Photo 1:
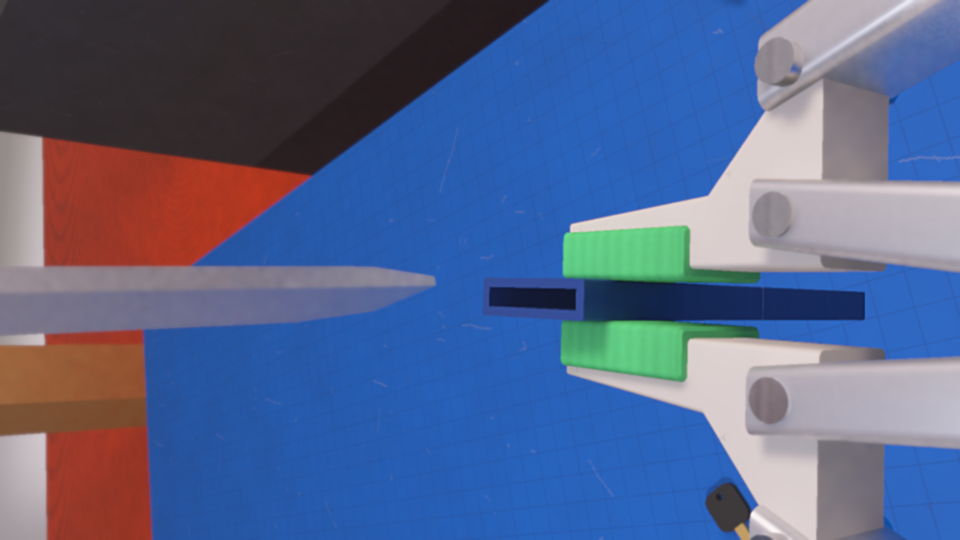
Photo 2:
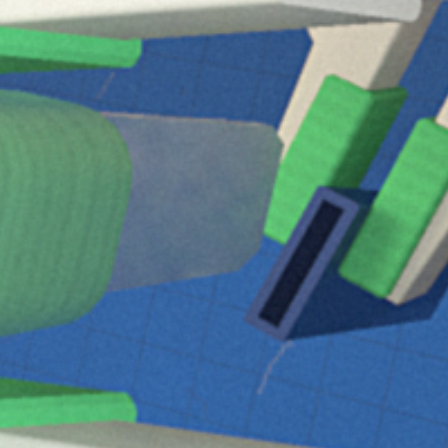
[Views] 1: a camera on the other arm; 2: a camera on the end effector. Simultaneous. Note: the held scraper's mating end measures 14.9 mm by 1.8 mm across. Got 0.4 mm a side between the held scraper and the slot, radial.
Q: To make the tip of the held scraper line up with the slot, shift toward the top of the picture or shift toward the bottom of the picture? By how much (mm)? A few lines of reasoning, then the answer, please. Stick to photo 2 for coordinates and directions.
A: Tip at (267, 195), slot at (300, 263)
Gap along the axis ≈ 25.9 mm
Pushed straight in, it lands at (335, 199)
Its miss has a component of 64.0 px toward the top of the picture
Scale that way ≈ 8.7 px/mm
Offset = 64.0 / 8.7 = 7.4 mm
So: down, 7.4 mm
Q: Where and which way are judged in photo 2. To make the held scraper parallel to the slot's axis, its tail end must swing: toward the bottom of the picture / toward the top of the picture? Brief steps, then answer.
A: Tip at (267, 195)
50 mm back along its center line: (103, 203)
If it were straight, that would be at (86, 184)
The difference has a component of 19.6 px toward the bottom of the picture
At about 12.19 px/mm, that's 19.6 / 12.19 = 1.6 mm
Its tail end leans asin(1.6 / 50) = 2° that way, so its tip points toward the top of the picture
So: up
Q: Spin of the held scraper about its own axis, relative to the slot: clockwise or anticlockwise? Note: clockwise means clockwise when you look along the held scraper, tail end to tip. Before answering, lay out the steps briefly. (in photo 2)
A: Across its tip, its midline runs from (255, 247) to (280, 143)
Matched to the slot, that would run from (242, 242) to (293, 148)
So it's rolled about 15° anticlockwise
So: anticlockwise
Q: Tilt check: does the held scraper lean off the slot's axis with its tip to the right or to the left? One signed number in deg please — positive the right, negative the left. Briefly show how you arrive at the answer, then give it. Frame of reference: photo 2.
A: Tip at (267, 195)
50 mm back along its center line: (103, 203)
If it were straight, that would be at (86, 184)
The difference has a component of 16.3 px to the right
At about 11.92 px/mm, that's 16.3 / 11.92 = 1.4 mm
Its tail end leans asin(1.4 / 50) = 2° that way, so its tip points to the left
So: -2
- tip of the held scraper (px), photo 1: (402, 294)
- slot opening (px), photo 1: (530, 297)
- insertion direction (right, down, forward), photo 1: [0.76, 0.05, 0.65]
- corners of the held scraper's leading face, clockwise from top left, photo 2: (275, 142), (284, 144), (259, 248), (251, 246)
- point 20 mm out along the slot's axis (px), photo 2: (247, 265)
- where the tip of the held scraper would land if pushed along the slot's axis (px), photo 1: (579, 298)
